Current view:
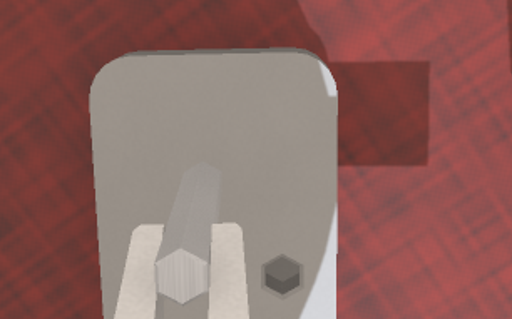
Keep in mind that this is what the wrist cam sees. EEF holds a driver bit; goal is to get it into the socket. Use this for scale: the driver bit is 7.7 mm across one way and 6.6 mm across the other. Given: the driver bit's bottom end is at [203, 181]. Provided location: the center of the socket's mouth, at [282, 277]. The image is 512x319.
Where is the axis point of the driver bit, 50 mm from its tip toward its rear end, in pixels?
[184, 265]
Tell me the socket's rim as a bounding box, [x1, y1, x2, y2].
[264, 259, 299, 295]
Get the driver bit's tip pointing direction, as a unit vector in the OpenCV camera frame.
[0.03, -0.28, 0.96]
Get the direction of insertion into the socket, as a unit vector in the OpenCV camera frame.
[0.06, -0.28, 0.96]
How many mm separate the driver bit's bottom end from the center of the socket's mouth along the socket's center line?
15 mm
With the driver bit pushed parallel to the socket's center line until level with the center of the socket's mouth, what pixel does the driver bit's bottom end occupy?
[209, 165]
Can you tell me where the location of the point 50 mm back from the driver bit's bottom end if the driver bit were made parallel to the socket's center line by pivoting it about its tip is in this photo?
[171, 262]
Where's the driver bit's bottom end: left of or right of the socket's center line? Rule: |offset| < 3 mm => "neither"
left
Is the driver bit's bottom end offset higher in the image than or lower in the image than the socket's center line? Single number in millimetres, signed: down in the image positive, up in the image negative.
-23
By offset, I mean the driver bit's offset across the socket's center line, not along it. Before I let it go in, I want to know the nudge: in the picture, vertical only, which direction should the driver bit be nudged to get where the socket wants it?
Down
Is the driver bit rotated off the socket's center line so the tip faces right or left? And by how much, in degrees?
left, 2 degrees
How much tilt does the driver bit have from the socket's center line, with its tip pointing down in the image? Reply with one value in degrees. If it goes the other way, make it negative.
0
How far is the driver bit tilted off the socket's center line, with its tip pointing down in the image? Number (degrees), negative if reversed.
0
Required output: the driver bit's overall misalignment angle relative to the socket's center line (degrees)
2 degrees
